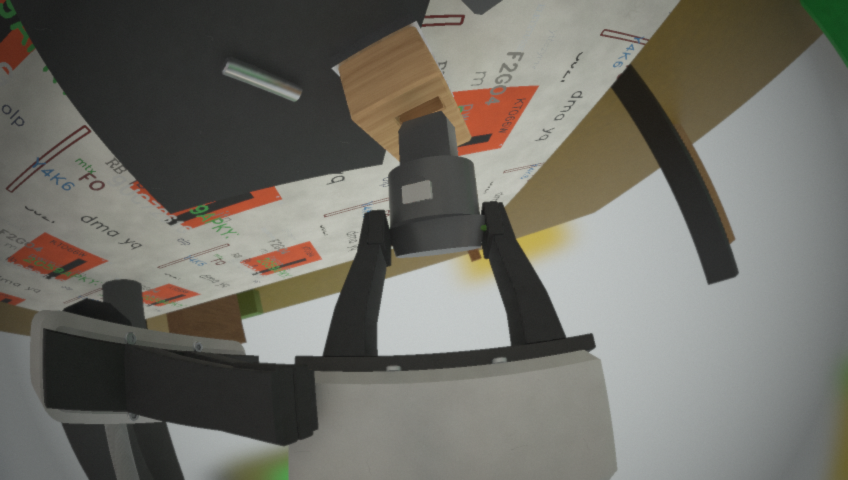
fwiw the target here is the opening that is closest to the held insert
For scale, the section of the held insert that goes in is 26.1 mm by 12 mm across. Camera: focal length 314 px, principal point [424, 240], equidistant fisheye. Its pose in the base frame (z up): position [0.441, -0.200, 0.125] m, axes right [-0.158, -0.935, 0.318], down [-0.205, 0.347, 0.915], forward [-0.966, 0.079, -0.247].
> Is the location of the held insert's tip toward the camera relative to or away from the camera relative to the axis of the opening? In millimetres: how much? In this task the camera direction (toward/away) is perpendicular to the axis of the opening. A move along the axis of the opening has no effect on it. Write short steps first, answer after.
Tip at [425, 120], opening at [420, 113]
Gap along the axis ≈ 11.9 mm
Pushed straight in, it lands at [418, 103]
Its miss has a component of 9.3 px toward the camera
Scale that way ≈ 1.09 px/mm
Offset = 9.3 / 1.09 = 8.5 mm
Answer: 8.5 mm toward
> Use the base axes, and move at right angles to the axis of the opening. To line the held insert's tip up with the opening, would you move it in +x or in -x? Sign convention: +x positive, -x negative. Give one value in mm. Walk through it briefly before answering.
Move right ≈ -1.1 mm, along [0.07, -1.00, 0.00]
Move away from the camera ≈ 8.5 mm, along [-1.00, -0.07, 0.00]
x: -1.1 × 0.07 + 8.5 × -1.0 = -8.6 mm
Answer: -8.6
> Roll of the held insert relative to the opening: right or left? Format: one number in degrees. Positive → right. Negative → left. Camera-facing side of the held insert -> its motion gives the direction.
-6
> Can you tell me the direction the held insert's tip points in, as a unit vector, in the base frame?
[0.05, -0.26, -0.96]
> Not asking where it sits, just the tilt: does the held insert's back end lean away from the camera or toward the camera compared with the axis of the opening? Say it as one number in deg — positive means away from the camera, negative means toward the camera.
2
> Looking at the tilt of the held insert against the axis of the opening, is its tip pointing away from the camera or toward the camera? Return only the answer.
toward
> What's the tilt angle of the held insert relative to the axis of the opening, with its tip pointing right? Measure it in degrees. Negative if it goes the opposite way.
15
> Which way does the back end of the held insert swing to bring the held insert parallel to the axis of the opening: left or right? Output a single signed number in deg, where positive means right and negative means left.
15
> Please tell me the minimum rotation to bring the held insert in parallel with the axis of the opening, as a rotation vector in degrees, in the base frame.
[15, 3, 0]
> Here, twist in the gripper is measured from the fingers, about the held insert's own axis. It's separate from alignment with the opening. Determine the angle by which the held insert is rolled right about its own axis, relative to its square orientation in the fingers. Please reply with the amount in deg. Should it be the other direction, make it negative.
-23
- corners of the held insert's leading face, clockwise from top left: [402, 122], [441, 110], [448, 119], [411, 130]
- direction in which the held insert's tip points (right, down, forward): [-0.07, -0.98, 0.17]
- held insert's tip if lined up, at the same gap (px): [427, 129]
